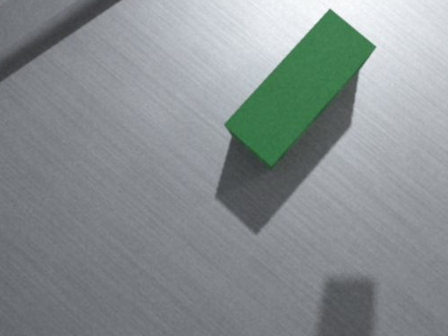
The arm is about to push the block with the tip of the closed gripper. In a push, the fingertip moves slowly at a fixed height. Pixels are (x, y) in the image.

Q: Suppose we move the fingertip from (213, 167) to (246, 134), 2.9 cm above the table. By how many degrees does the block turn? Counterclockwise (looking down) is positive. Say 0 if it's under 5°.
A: 0
